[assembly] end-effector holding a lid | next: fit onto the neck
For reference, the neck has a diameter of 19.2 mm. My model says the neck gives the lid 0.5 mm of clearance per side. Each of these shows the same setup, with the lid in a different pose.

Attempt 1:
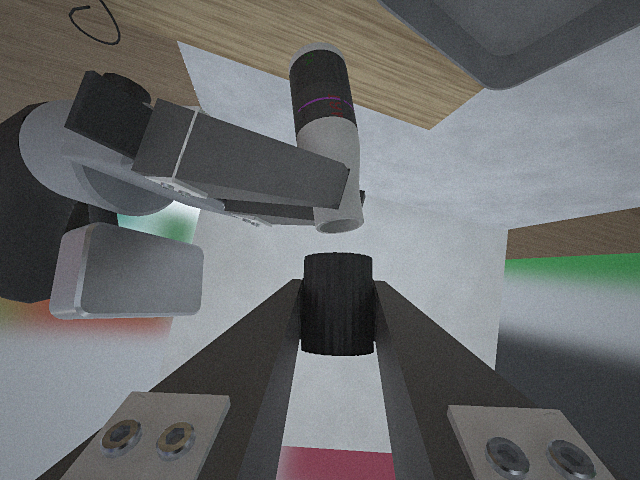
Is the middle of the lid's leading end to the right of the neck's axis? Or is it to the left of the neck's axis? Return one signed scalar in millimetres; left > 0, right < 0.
2

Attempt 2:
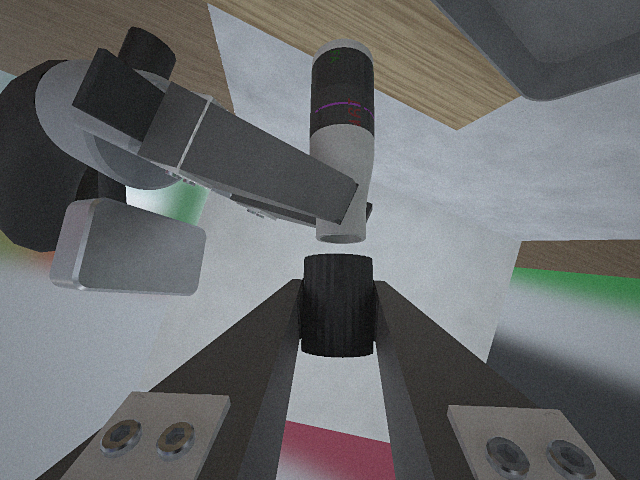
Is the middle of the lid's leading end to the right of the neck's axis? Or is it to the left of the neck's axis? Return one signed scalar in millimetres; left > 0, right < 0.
1

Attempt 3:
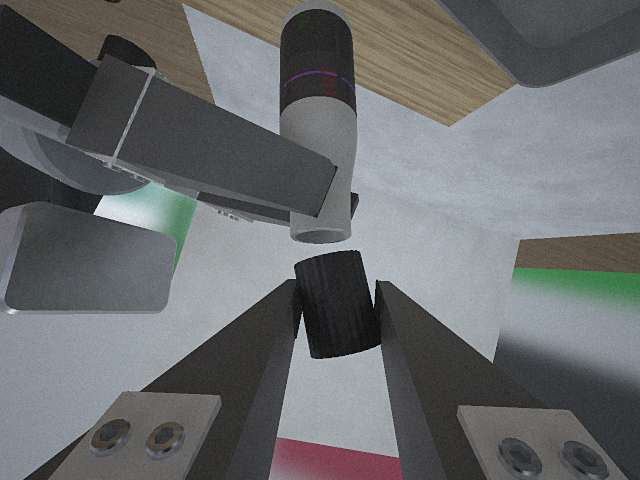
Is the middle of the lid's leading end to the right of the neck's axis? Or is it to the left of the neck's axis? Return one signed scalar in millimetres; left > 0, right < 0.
-2

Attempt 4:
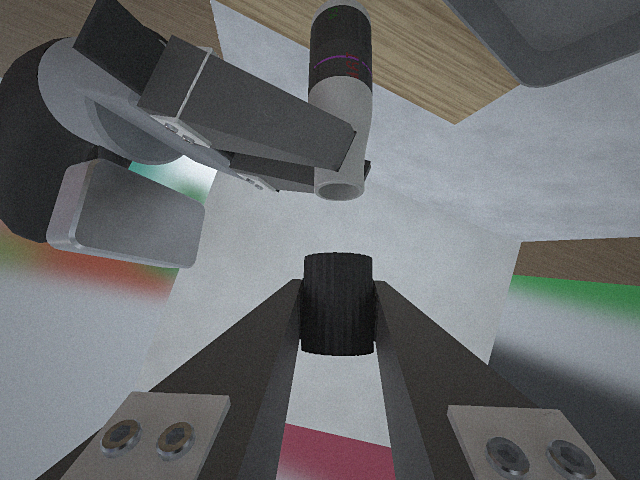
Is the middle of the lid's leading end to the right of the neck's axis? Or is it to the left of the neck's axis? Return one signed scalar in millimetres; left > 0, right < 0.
0

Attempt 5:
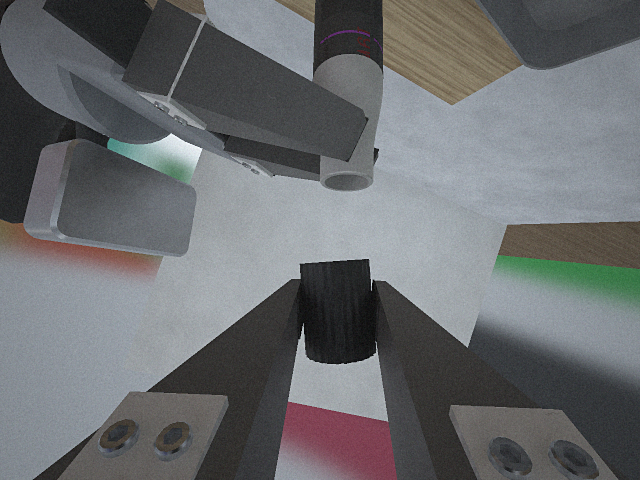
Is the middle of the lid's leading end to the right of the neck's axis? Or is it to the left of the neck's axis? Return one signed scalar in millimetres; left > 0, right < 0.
4

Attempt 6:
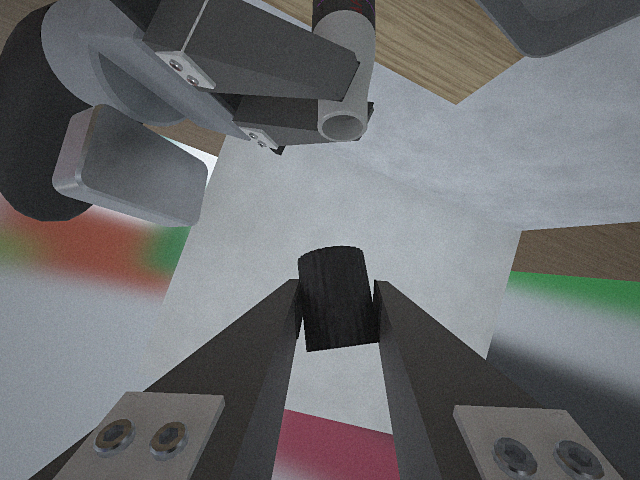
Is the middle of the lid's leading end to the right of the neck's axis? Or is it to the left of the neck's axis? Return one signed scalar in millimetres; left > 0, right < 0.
4

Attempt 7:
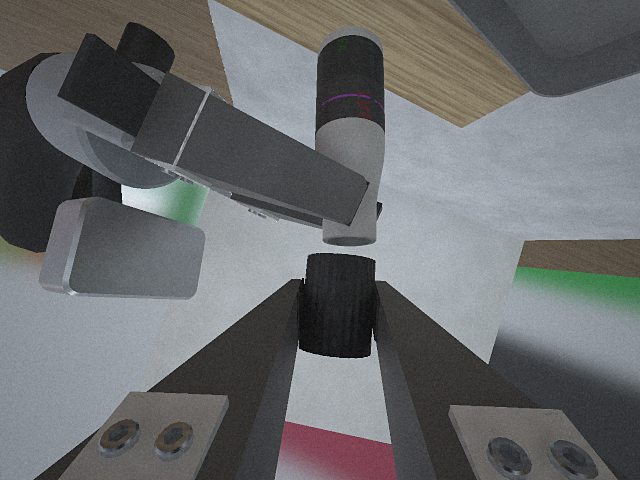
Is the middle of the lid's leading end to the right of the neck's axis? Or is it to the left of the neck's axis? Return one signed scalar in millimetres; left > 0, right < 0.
3

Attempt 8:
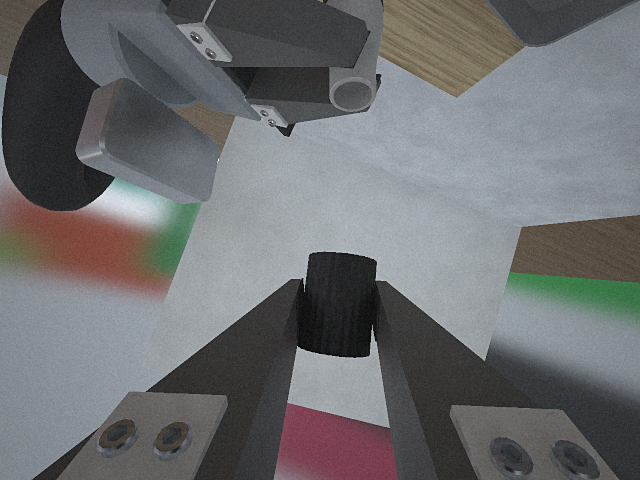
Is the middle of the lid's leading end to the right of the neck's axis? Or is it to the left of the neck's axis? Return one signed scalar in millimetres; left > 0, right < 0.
4
